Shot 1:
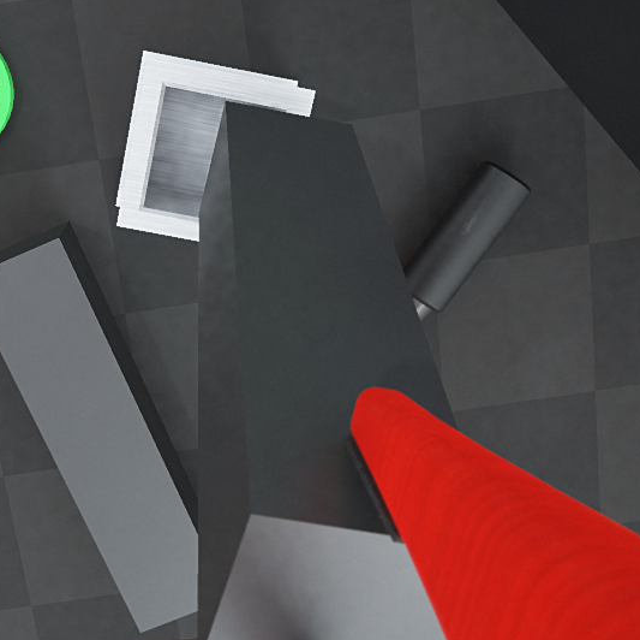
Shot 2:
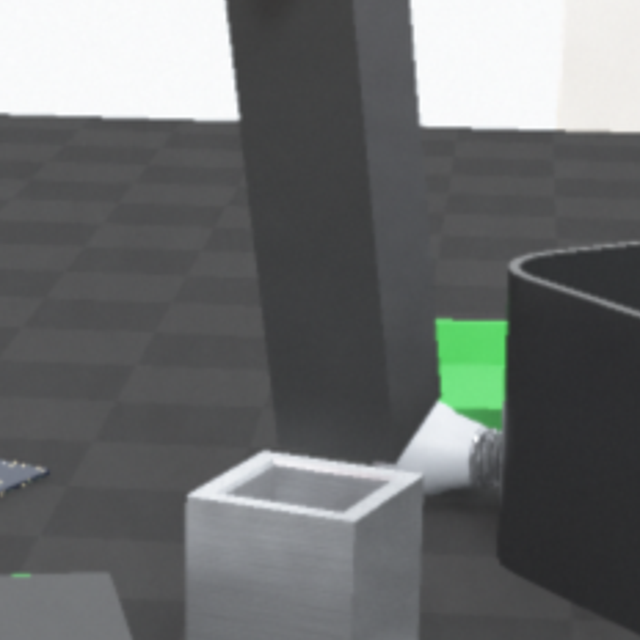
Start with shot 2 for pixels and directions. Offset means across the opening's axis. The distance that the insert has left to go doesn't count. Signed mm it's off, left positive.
-12 mm
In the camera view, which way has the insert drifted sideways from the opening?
To the right
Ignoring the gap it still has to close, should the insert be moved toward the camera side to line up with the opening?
No
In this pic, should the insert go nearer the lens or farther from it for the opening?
Farther
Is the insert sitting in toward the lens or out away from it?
in
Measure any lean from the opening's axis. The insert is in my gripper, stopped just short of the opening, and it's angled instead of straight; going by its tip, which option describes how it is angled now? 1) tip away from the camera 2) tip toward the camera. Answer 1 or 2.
1
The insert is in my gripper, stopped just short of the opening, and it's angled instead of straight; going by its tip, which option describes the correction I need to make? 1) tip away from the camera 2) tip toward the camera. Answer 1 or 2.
2
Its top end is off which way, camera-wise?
Toward the camera.
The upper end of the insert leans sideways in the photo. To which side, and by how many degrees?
Left, 6.2°
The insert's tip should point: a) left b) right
a
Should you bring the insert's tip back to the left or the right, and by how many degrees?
The left, 6.2°
